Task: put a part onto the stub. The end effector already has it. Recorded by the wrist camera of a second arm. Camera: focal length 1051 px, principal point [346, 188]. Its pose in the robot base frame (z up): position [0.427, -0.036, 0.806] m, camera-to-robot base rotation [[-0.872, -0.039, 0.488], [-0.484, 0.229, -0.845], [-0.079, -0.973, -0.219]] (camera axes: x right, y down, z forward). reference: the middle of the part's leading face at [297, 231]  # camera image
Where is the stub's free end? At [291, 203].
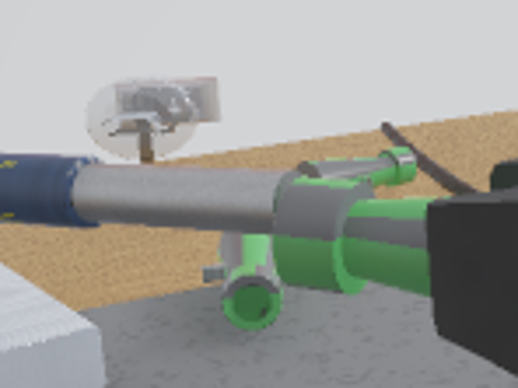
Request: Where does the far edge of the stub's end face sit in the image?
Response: [308, 204]

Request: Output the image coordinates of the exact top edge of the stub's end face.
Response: [293, 170]

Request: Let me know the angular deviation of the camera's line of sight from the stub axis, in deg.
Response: 58

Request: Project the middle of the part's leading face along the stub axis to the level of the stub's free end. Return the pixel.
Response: [281, 230]

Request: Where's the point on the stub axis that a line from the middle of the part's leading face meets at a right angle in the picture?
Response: [308, 204]

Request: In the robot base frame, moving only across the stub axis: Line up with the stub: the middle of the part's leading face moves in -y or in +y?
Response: -y

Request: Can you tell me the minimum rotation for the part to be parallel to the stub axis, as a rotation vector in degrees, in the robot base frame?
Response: [0, 3, -4]

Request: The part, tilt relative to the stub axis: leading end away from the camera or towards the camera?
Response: Towards

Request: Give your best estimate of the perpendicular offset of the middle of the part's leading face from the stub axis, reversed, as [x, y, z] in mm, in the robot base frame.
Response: [0.0, -3.4, 3.1]

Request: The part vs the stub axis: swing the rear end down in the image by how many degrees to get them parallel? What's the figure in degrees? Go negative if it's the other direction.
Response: -2

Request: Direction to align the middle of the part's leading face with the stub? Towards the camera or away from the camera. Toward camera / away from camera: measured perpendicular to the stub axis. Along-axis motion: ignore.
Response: Away

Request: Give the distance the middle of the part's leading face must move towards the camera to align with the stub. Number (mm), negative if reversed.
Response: -2.4
